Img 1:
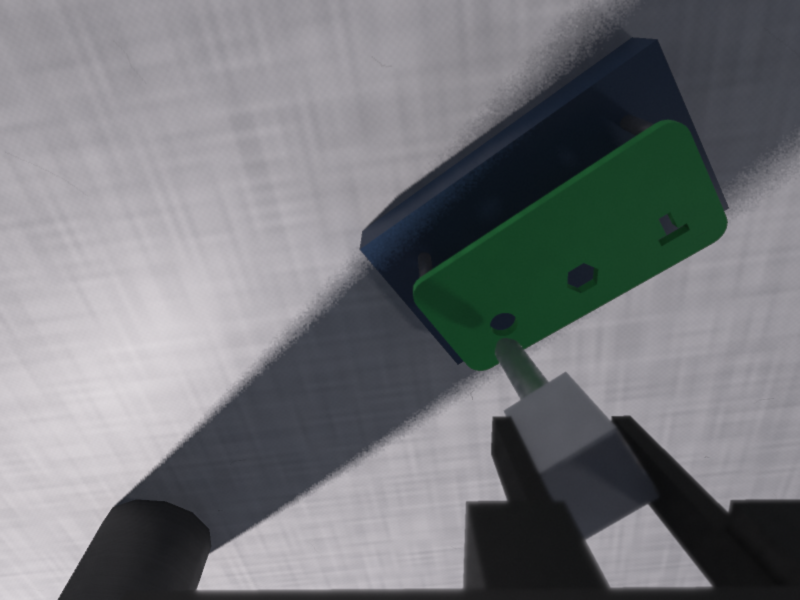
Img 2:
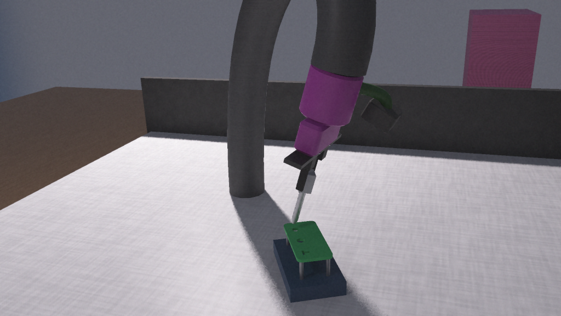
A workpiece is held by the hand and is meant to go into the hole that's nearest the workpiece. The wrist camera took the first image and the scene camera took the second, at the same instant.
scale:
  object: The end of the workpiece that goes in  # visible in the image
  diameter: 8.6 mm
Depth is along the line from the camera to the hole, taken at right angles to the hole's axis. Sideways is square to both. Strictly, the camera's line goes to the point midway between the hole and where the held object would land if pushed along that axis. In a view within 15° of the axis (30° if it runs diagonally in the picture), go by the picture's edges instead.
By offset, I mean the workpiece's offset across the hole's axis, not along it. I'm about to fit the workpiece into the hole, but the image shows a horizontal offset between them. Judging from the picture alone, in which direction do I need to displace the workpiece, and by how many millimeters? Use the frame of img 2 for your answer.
Right, 2.2 mm.
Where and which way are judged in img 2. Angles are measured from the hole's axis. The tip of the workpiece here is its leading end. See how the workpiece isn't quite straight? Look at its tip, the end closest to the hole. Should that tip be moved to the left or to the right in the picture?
Right
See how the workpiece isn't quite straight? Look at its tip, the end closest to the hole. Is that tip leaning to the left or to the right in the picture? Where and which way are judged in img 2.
Left
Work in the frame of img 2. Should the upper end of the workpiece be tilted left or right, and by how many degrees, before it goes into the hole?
Left, 15 degrees
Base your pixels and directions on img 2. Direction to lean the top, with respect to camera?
Away from the camera.
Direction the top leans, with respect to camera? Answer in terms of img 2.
Toward the camera.
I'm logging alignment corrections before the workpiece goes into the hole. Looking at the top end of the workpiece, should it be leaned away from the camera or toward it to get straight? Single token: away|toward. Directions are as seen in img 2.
away
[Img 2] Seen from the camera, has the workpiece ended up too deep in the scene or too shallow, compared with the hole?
Too deep
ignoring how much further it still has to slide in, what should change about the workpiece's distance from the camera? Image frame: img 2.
make it closer
